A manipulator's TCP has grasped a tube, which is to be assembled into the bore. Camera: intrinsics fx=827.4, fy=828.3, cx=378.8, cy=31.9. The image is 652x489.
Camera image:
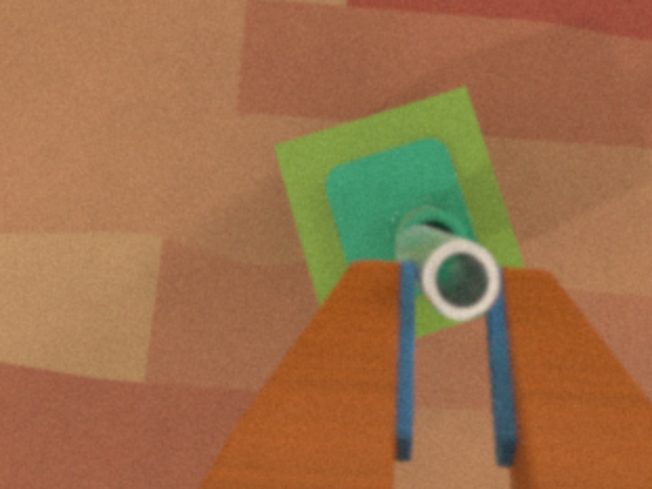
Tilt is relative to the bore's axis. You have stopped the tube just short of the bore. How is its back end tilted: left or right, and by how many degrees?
Right, 2°

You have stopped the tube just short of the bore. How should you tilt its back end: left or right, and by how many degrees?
Left, 2°

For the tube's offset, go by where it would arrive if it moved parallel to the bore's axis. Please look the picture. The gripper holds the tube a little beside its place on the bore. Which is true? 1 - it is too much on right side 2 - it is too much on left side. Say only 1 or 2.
2

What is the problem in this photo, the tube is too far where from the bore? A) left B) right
A

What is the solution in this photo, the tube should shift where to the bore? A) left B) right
B
